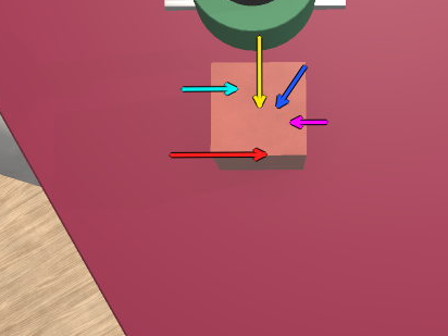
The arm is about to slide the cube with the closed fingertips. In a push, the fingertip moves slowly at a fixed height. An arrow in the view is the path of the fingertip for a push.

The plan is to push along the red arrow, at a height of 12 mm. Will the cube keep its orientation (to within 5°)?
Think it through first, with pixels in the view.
The push goes from (171, 155) to (264, 154).
In the view, it goes mostly right.
The center of mass is at (260, 119). Projected to the push's height, it's at (261, 125).
The push's line passes below the center of mass.
Pushing right, below the center of mass, turns it counterclockwise.
Answer: No.
